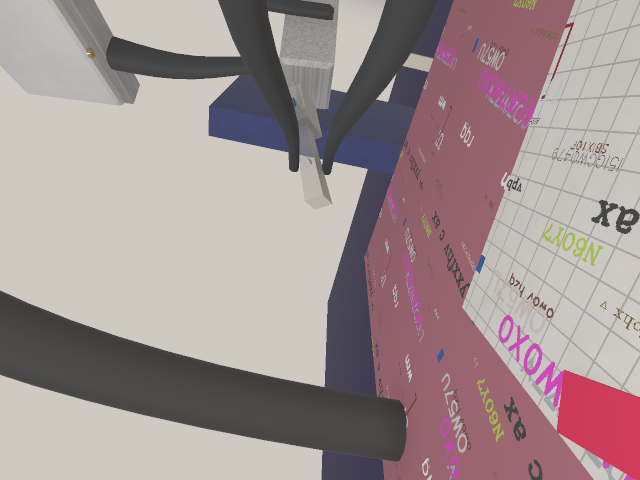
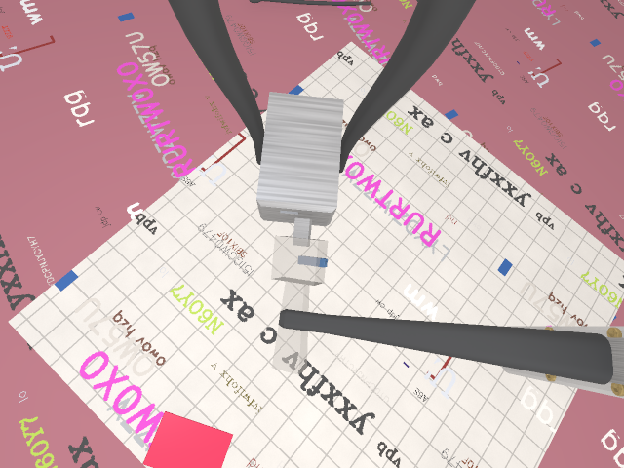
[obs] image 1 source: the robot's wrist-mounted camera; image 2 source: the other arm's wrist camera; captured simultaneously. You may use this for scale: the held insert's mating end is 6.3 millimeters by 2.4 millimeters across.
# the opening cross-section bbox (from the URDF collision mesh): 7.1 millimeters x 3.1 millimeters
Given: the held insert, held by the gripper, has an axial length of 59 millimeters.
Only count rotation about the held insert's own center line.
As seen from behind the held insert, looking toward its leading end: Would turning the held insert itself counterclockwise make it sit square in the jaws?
no

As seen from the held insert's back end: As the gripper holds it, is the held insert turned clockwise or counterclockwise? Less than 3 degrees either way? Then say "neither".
counterclockwise

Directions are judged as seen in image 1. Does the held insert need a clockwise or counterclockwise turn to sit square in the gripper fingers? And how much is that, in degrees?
25 degrees clockwise
